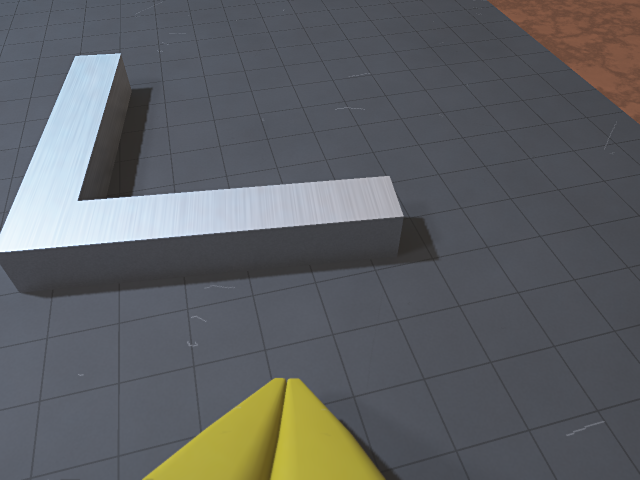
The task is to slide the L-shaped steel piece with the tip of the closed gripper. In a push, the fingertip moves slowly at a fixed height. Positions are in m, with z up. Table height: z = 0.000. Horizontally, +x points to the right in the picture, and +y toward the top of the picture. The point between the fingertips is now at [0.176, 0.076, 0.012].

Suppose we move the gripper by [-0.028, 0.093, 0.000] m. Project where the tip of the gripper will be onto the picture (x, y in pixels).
[227, 180]

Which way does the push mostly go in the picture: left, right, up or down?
up

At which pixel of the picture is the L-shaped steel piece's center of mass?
[147, 184]

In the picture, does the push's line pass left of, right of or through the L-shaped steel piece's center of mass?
Right of it

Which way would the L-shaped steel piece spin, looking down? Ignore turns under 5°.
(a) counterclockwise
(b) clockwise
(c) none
a

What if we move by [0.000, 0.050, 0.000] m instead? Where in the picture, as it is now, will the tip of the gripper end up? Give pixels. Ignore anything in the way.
[293, 261]

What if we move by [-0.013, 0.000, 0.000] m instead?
[240, 398]

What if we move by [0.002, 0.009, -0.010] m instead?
[297, 387]
